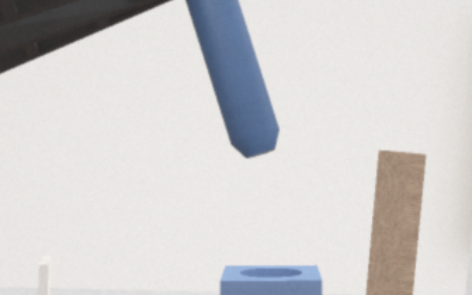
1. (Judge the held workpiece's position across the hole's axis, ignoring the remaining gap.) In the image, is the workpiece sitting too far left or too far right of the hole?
Left

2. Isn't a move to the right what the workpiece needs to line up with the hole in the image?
Yes

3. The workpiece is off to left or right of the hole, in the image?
Left

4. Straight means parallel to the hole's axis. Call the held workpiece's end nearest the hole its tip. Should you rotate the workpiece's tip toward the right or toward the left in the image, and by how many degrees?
Toward the left, 17°

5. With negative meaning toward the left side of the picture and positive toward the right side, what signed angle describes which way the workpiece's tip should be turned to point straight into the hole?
-17°

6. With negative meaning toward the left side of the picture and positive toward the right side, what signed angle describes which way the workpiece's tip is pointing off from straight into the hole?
+17°

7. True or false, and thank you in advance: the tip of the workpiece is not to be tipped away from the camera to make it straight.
False

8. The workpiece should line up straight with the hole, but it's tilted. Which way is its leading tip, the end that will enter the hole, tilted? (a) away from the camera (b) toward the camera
b

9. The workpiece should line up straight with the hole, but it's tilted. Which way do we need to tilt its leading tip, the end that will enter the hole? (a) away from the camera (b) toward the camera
a
